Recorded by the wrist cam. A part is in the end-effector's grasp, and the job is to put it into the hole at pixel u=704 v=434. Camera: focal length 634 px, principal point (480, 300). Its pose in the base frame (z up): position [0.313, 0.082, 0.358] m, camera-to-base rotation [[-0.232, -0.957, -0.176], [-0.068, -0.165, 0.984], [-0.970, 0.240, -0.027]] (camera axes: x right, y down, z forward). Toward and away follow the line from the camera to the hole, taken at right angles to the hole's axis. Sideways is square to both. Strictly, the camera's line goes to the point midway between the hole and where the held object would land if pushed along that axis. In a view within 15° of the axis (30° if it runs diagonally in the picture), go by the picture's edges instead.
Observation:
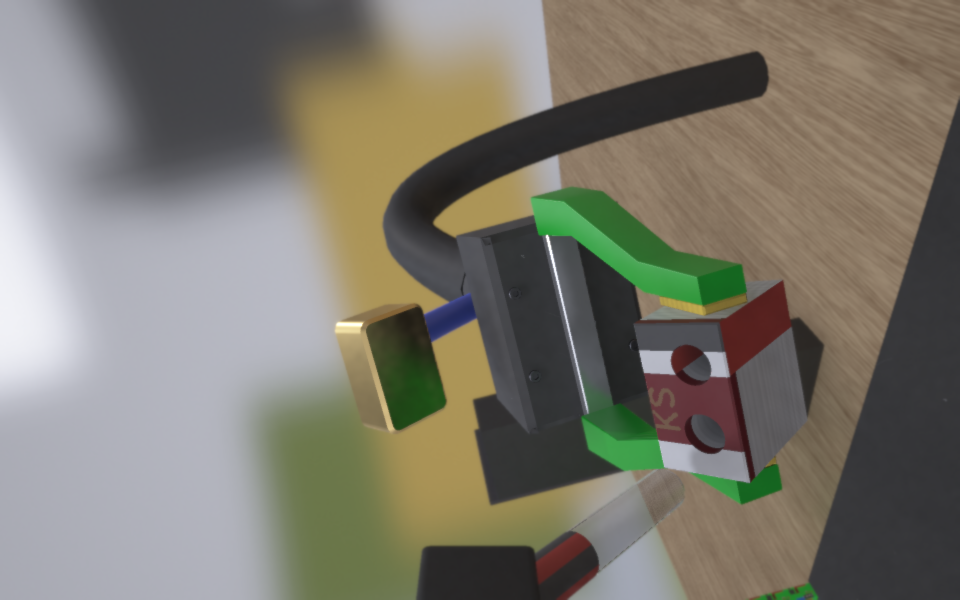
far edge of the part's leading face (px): (656, 496)
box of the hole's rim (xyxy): [684, 414, 725, 454]
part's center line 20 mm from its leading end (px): (619, 523)
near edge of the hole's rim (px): (716, 422)
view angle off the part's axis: 37°
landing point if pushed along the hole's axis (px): (694, 462)

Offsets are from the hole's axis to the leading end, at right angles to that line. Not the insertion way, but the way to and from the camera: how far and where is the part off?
8 mm too far from the camera

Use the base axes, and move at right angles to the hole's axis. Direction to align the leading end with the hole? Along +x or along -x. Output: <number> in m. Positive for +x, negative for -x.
0.008

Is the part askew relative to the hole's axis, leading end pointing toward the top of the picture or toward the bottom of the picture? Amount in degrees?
3° down

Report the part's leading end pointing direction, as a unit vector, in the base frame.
[-0.13, 0.68, -0.72]

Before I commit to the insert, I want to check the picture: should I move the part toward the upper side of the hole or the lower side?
Move it toward the upper side in the picture.

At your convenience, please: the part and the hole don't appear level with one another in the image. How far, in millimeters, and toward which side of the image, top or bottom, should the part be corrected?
Toward the top, 3 mm

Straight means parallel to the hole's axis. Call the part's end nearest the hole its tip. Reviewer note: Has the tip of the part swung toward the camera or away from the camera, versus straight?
The tip has swung 8° away from the camera.

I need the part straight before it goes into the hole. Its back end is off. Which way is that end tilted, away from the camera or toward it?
Toward the camera.

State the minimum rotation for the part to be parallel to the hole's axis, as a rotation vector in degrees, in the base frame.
[-4, -6, -5]
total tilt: 9°
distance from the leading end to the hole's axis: 0.009 m
